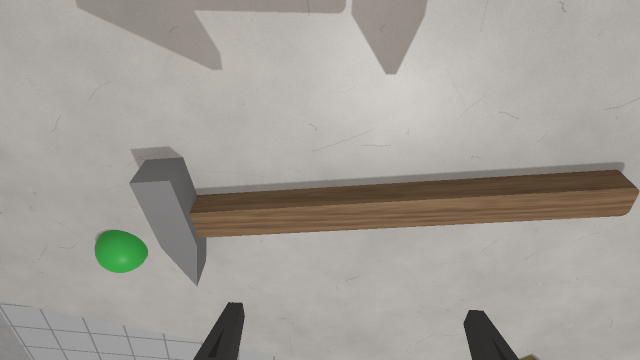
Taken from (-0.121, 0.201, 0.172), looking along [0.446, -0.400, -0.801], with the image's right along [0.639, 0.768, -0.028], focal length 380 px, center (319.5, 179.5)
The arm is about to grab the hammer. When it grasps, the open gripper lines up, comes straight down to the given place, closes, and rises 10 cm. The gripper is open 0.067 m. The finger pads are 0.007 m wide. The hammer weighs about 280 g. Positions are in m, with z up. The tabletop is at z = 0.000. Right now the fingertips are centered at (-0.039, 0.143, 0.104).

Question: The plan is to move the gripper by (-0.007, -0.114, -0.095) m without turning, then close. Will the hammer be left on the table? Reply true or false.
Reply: false

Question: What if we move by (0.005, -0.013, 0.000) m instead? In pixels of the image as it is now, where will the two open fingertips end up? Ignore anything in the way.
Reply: (228, 331) and (436, 338)

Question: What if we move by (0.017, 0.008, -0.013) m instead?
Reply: (303, 291) and (499, 298)

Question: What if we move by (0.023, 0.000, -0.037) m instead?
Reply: (302, 257) and (467, 262)

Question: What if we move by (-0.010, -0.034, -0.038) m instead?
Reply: (186, 247) and (350, 252)

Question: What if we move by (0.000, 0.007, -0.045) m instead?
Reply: (277, 202) and (448, 207)
